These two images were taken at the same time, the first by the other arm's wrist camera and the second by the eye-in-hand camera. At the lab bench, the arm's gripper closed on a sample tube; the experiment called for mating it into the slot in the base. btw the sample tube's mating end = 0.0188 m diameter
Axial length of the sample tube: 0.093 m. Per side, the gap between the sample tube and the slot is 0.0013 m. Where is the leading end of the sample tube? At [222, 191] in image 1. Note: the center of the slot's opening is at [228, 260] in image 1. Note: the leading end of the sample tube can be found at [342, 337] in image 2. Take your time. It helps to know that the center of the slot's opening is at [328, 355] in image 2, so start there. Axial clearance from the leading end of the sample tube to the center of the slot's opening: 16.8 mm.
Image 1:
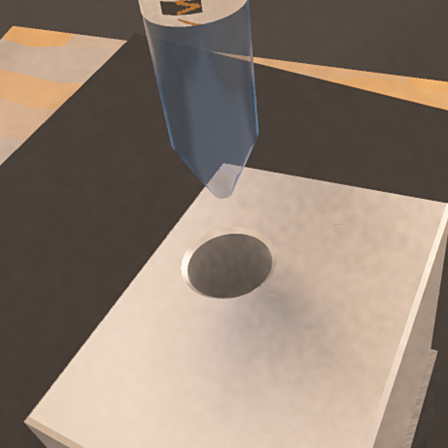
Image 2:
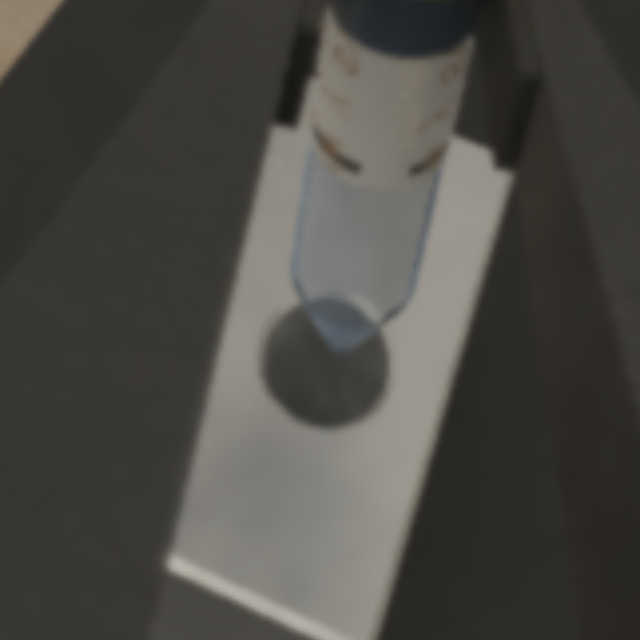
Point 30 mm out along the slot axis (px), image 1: [204, 165]
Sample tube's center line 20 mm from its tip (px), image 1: [212, 122]
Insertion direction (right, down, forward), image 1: [0.20, 0.73, 0.66]
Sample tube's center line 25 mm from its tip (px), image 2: [361, 232]
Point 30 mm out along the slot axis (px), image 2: [363, 247]
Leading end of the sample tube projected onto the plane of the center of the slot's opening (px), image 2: [323, 395]
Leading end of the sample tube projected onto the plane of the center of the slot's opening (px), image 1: [234, 241]

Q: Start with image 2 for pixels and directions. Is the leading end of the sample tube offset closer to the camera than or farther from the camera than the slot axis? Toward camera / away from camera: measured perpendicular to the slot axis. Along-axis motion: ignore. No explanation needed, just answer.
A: Closer

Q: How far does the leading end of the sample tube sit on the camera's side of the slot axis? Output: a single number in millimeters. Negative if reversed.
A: 7

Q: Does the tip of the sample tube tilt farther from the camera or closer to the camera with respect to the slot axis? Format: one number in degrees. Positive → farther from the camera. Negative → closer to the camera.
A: -1

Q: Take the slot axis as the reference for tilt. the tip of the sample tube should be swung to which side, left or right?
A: left

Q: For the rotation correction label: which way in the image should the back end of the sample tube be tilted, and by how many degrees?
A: Right, 5°
